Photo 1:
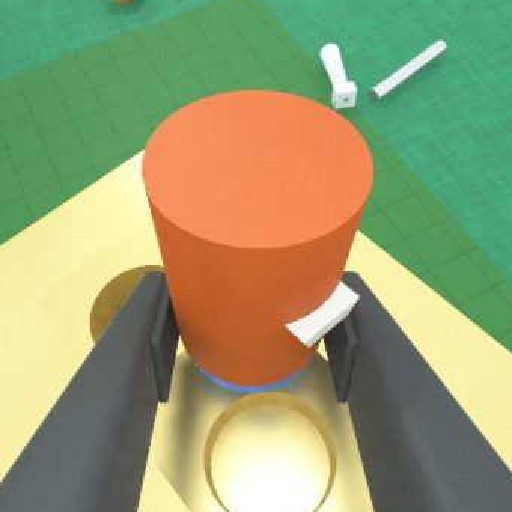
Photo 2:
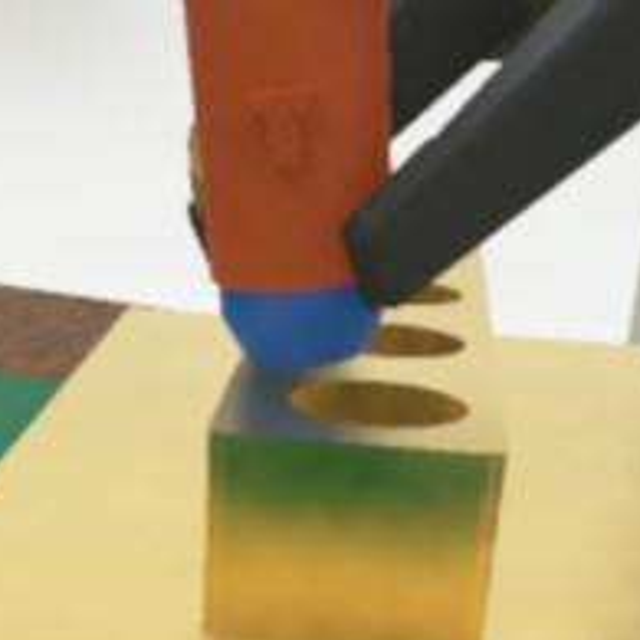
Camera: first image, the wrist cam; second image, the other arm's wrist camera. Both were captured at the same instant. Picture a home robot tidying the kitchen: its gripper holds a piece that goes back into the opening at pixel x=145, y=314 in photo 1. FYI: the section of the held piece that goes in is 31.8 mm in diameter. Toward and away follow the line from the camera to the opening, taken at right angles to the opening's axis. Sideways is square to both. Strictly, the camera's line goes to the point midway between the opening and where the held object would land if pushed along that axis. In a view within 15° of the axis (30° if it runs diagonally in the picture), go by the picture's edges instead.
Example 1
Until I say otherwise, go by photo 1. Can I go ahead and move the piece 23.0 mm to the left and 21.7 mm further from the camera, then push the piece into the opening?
No. Tilt the piece's rear end 6° to the left and 5° nearer to the camera, pivoting on its tip. Then make that move, and push it straight in.
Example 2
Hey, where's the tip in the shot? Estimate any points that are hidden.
(249, 346)
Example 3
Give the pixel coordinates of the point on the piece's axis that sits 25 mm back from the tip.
(251, 294)
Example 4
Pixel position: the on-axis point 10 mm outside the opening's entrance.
(135, 298)
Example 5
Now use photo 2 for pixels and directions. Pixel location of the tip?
(306, 350)
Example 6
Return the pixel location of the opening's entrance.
(379, 403)
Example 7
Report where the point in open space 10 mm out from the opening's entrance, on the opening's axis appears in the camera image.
(384, 343)
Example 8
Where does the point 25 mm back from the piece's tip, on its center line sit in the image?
(297, 208)
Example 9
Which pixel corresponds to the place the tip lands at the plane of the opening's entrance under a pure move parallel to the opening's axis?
(306, 360)
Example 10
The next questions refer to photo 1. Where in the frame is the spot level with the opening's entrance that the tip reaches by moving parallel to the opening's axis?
(250, 348)
